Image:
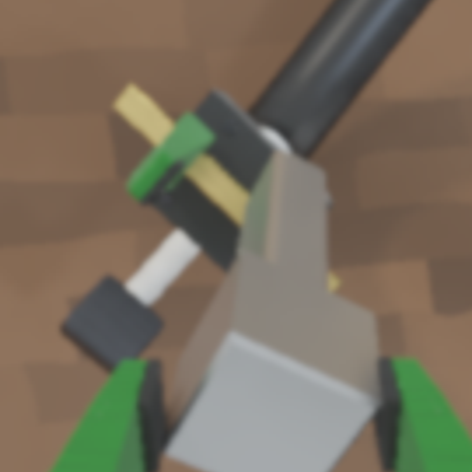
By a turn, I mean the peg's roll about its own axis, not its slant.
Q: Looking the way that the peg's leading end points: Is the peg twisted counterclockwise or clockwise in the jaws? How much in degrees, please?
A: clockwise, 28°
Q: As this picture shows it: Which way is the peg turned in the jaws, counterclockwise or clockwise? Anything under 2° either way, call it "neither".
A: clockwise
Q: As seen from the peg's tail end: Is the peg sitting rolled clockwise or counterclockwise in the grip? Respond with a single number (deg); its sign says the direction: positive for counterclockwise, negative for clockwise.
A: -28
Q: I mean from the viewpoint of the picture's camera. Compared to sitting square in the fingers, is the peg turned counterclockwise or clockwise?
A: clockwise
